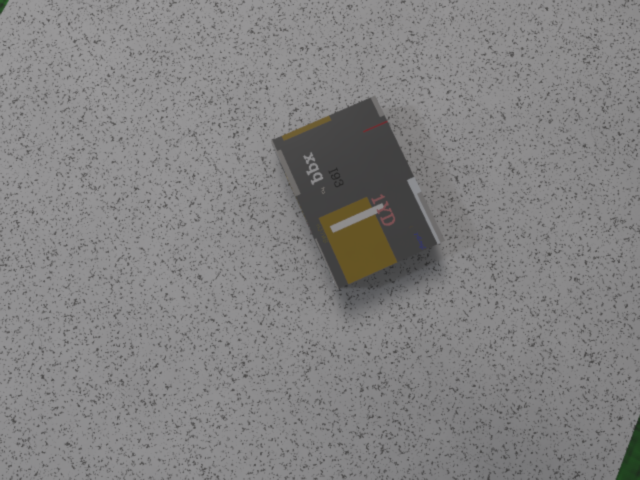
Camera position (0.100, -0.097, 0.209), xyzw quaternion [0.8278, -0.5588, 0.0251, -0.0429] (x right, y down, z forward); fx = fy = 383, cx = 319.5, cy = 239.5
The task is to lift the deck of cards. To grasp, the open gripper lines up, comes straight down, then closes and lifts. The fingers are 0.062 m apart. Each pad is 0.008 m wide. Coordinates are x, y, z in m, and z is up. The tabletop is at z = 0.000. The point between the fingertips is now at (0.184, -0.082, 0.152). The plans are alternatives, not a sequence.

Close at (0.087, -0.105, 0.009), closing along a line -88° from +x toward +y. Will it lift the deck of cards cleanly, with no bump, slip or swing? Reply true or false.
false

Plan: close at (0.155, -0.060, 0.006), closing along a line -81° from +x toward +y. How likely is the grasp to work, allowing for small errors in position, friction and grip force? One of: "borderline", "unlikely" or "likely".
unlikely
